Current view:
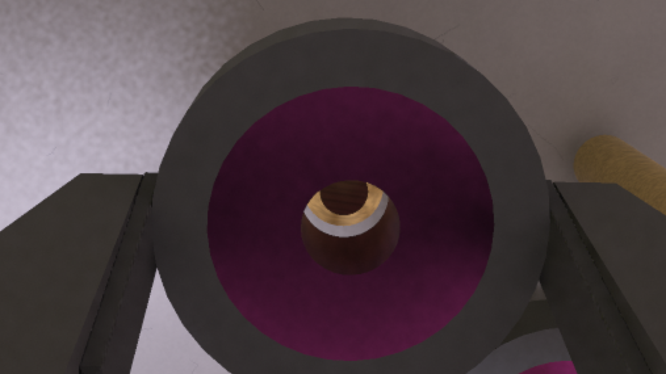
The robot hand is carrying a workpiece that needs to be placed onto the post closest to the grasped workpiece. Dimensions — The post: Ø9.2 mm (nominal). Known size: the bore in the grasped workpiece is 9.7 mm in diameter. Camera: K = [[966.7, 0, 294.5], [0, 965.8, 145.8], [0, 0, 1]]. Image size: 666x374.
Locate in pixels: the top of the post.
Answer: (344, 192)

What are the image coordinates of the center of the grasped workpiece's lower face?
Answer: (344, 194)

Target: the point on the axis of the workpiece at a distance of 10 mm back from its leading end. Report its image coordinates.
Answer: (349, 222)

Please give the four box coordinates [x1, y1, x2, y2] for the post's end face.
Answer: [319, 168, 368, 215]

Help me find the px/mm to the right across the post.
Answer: 8.8

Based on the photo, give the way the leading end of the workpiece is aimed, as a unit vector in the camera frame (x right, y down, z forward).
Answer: [0.00, -0.22, 0.97]

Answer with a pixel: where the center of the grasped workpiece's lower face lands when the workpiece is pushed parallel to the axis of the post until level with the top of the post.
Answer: (342, 185)

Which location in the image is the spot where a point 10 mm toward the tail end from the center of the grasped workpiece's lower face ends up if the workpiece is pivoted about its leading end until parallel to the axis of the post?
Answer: (349, 221)

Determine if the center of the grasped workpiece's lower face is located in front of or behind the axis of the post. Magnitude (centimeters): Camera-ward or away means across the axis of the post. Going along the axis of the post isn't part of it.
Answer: 0.08 cm in front

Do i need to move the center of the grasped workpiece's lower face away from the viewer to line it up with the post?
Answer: Yes

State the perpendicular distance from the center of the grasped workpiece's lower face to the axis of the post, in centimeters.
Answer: 0.08
